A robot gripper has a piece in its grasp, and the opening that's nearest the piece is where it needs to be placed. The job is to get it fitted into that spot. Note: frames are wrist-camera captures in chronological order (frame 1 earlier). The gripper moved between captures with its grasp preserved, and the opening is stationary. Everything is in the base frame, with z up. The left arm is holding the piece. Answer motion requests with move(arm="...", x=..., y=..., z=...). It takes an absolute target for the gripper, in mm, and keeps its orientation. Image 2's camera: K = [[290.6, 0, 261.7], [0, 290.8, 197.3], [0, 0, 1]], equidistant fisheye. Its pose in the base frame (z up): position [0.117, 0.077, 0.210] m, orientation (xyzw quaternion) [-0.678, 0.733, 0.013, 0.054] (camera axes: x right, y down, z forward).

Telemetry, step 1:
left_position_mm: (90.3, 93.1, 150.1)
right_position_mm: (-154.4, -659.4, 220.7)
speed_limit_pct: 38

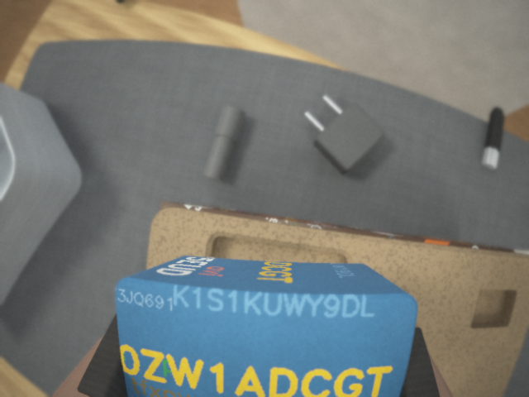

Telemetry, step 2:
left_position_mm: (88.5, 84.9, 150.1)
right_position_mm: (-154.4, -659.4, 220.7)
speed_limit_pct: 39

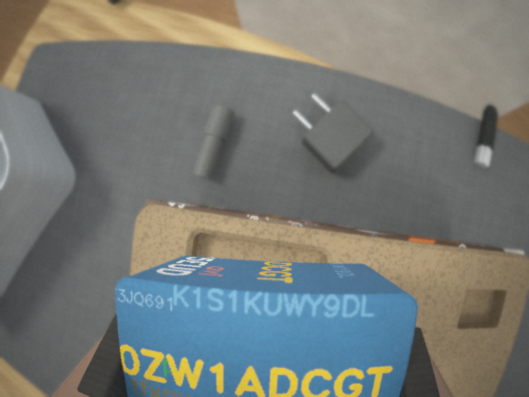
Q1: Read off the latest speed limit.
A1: 39%
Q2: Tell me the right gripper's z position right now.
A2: 220.7
